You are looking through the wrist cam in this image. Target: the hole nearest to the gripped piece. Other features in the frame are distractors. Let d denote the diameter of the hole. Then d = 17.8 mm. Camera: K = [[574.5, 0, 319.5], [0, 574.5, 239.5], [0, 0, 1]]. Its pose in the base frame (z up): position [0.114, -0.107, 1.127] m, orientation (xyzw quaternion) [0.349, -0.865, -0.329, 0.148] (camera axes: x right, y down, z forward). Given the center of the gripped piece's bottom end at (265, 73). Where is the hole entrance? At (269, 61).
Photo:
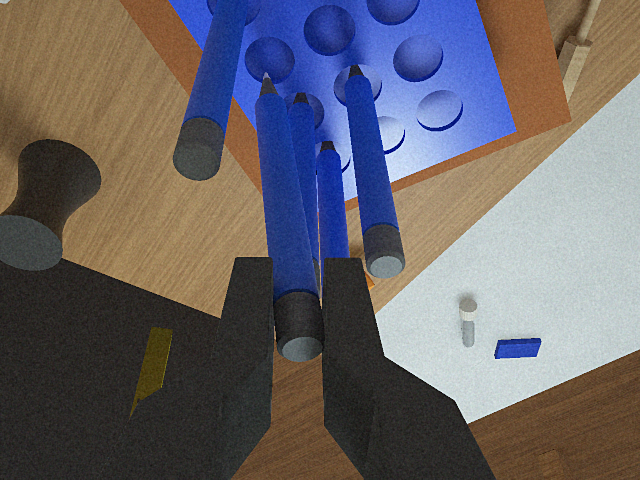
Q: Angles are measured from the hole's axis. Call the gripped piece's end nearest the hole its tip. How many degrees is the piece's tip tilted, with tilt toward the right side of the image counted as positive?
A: -6°
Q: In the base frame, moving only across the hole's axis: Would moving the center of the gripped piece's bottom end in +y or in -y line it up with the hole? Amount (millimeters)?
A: -y, 0.6 mm
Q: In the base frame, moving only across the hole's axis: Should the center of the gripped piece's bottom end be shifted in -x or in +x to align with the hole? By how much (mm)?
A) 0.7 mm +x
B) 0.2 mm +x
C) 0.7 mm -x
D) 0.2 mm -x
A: C
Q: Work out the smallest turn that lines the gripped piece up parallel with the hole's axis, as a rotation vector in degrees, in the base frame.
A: [-4, 4, 0]
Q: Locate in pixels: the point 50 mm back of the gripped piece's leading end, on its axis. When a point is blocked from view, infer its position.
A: (276, 156)
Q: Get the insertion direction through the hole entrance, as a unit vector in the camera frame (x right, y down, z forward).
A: [-0.03, -0.67, 0.74]
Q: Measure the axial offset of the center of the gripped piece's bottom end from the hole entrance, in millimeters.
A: 9.6 mm
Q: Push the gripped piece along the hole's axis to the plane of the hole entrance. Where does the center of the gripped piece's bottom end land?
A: (267, 61)
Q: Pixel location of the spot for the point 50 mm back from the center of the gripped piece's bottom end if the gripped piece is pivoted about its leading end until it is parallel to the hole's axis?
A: (258, 157)
